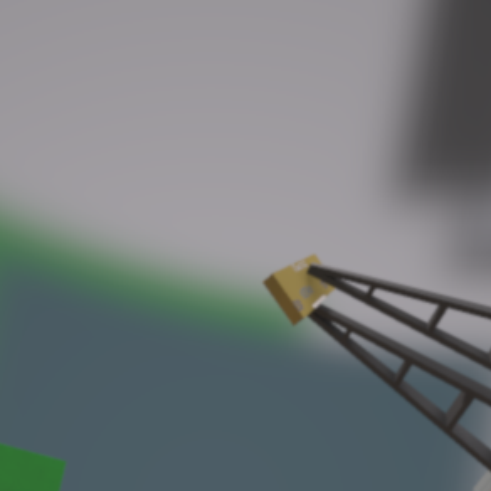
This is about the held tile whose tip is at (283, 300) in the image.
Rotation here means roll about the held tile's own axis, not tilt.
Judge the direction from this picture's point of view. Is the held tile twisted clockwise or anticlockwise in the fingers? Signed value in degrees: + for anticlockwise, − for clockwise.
-26
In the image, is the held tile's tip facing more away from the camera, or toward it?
Toward
